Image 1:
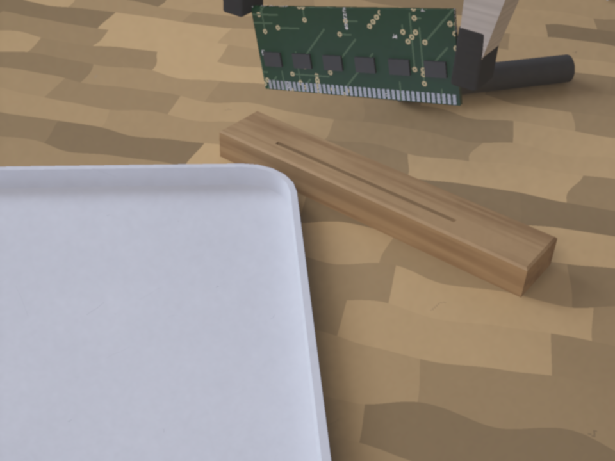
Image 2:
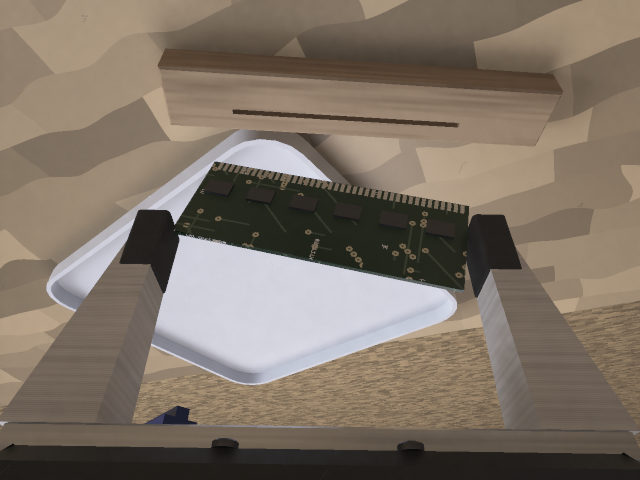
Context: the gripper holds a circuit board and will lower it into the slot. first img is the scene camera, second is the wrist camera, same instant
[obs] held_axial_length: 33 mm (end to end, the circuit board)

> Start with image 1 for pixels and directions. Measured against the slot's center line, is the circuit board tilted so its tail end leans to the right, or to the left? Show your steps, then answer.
Leading end at (356, 96)
30 mm back along its center line: (346, 15)
If it were straight, that would be at (362, 18)
The difference has a component of 17.0 px to the left
At about 2.86 px/mm, that's 17.0 / 2.86 = 5.9 mm
Its tail end leans asin(5.9 / 30) = 11° that way, so its leading end points to the right
Answer: left

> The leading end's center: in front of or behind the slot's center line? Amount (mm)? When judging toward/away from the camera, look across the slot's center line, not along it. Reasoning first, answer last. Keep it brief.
Image 1: leading end at (356, 96), slot at (360, 179)
Image 2: leading end at (336, 184), slot at (346, 118)
Let g be the gap along the axis, d the offset away from image 1's camera, and s the offset to the right in image 1
s ≈ -4.1 mm
In image 1 it looks 30.4 mm out along the axis: 0.84 g + 0.54 d = 30.4
In image 2 it looks 20.5 mm out along the axis: 0.57 g - 0.75 d - 0.34 s = 20.5
Solving: g = 35.3 mm, d = 1.4 mm
Answer: behind, 1.4 mm

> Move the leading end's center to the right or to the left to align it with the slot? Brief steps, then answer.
Leading end at (356, 96), slot at (360, 179)
Gap along the axis ≈ 35.3 mm
Pushed straight in, it lands at (350, 176)
Its miss has a component of 10.4 px to the left
Scale that way ≈ 2.55 px/mm
Offset = 10.4 / 2.55 = 4.1 mm
Answer: right

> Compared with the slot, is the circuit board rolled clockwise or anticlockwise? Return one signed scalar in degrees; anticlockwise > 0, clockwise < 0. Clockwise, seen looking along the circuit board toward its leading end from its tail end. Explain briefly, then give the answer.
Across its leading end, its midline runs from (270, 88) to (456, 104)
Matched to the slot, that would run from (274, 86) to (452, 107)
So it's rolled about 3° anticlockwise
Answer: 3

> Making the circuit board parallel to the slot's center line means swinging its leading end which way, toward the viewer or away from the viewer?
away

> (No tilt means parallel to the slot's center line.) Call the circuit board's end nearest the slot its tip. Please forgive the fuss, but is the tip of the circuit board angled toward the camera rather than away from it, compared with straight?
Yes
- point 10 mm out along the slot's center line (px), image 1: (362, 157)
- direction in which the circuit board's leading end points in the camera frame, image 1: [0.15, 0.87, 0.47]
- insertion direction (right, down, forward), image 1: [-0.03, 0.80, 0.59]
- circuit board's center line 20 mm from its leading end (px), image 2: (321, 227)
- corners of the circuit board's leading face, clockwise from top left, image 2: (220, 161), (462, 204), (461, 208), (221, 165)
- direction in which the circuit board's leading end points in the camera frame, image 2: [0.25, -0.73, 0.64]
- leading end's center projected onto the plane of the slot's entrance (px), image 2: (335, 120)

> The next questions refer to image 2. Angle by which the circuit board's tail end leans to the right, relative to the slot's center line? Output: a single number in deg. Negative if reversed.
-13

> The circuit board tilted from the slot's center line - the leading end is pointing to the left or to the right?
right
